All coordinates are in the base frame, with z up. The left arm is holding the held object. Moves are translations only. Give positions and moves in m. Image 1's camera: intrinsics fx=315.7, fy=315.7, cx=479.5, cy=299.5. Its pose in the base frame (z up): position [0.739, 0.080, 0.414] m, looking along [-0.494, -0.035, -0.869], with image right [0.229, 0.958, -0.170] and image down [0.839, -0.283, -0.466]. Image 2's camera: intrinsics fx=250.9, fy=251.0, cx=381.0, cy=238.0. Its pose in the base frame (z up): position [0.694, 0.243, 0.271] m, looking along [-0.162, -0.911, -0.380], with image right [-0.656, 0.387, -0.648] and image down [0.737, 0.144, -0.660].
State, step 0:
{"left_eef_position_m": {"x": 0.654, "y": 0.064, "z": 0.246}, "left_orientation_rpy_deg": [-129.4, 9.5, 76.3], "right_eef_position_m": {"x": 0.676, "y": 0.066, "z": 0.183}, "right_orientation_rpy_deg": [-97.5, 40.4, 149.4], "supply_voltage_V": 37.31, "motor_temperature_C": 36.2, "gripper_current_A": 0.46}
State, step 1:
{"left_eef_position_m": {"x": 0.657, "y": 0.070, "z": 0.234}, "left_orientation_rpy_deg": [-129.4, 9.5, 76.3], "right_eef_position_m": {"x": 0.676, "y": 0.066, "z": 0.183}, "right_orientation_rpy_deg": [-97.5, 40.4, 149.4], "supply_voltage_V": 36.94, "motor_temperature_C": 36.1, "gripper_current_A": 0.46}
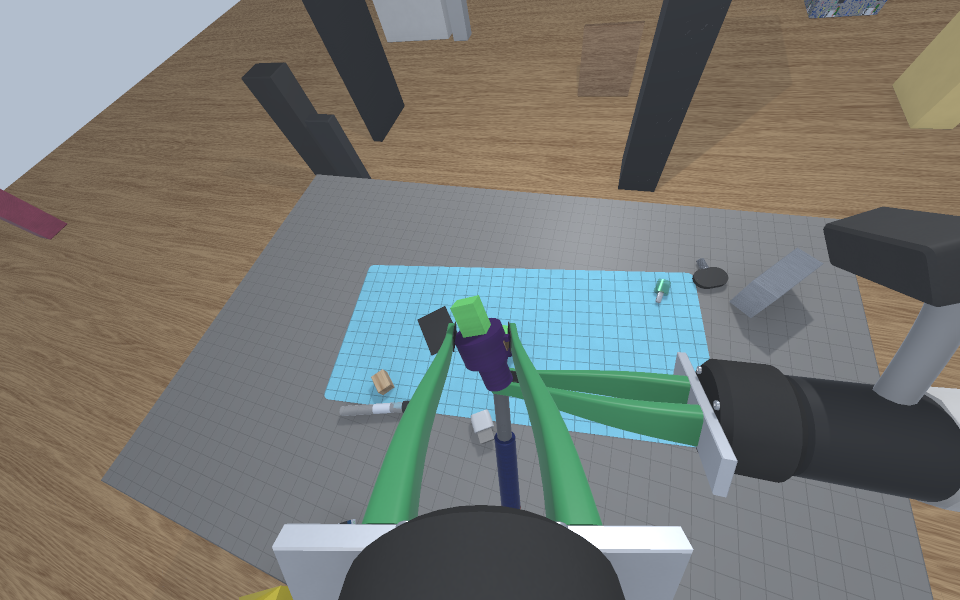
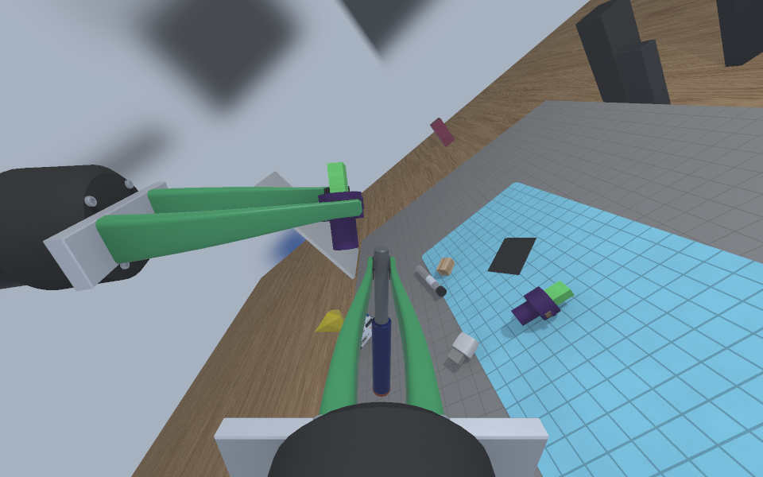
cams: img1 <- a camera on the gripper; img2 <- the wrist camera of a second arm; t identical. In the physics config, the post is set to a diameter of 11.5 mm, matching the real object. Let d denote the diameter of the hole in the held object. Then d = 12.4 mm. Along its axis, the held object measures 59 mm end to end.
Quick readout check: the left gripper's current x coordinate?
0.657
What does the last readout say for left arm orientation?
[-129.4, 9.5, 76.3]
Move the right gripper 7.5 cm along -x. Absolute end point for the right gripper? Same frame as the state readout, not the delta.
{"x": 0.601, "y": 0.066, "z": 0.183}
